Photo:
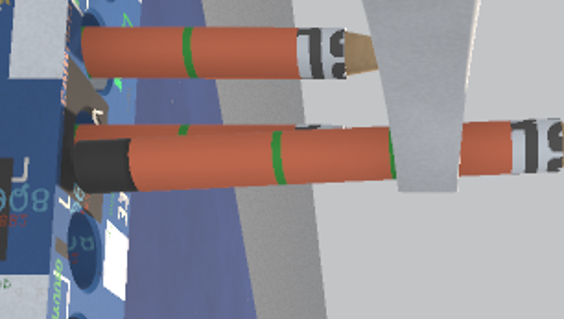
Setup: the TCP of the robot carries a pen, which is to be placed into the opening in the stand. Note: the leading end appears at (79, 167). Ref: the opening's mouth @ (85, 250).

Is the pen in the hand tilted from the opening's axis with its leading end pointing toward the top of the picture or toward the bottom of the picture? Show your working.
Leading end at (79, 167)
50 mm back along its center line: (347, 155)
If it were straight, that would be at (348, 168)
The difference has a component of 13.3 px toward the top of the picture
At about 5.55 px/mm, that's 13.3 / 5.55 = 2.4 mm
Its tail end leans asin(2.4 / 50) = 3° that way, so its leading end points toward the bottom of the picture
Answer: down
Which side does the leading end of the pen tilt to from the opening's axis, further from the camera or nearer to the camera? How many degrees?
0°
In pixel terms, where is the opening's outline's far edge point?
(100, 249)
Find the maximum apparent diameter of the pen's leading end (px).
43 px
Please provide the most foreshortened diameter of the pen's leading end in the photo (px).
16 px
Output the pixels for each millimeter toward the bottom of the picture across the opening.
5.3
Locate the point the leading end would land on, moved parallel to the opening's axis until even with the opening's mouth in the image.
(71, 167)
